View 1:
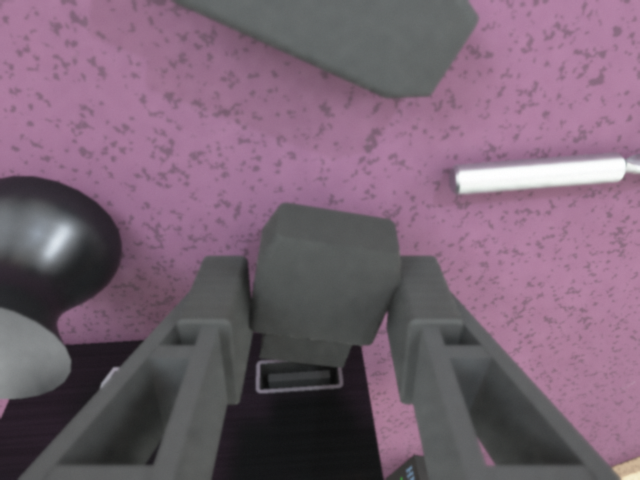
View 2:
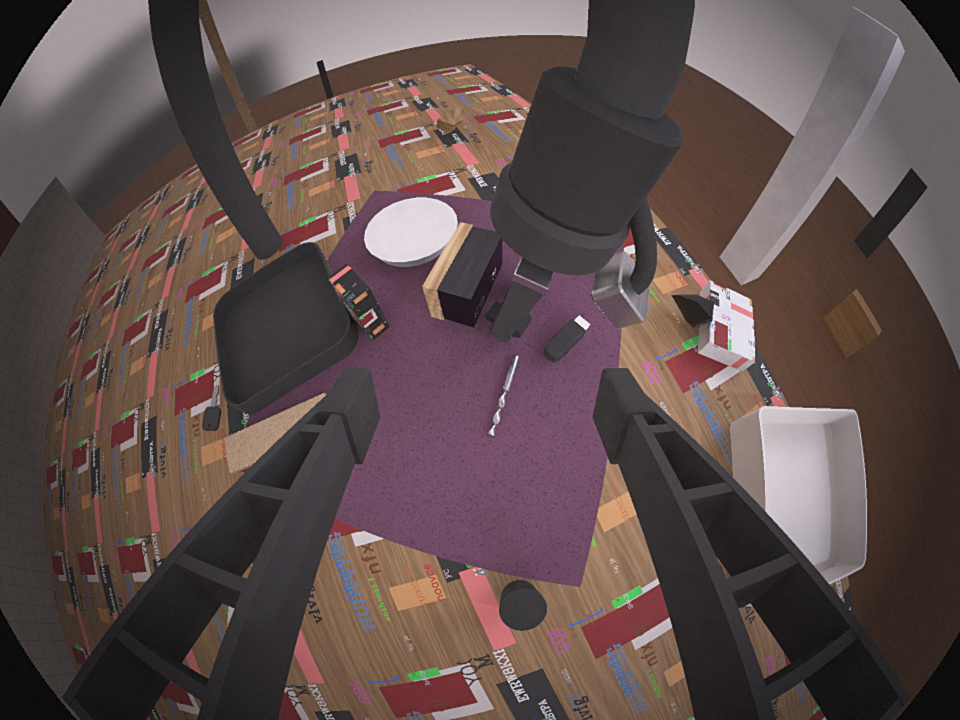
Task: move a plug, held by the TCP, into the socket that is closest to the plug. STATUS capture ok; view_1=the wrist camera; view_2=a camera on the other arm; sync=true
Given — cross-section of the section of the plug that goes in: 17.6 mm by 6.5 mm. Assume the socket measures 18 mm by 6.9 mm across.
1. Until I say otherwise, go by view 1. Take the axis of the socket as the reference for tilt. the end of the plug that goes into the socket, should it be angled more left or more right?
right
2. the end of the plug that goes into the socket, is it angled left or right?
left
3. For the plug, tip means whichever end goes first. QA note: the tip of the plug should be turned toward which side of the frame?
Right
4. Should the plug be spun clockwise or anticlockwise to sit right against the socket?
anticlockwise
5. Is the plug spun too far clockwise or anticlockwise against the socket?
clockwise
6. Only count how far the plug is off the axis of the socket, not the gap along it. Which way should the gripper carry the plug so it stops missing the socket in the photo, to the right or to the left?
It should carry it to the left.
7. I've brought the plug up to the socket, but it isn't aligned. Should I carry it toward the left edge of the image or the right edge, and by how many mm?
The left edge, 0.9 mm
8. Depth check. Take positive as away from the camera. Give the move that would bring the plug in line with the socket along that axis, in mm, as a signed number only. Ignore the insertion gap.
+1.5
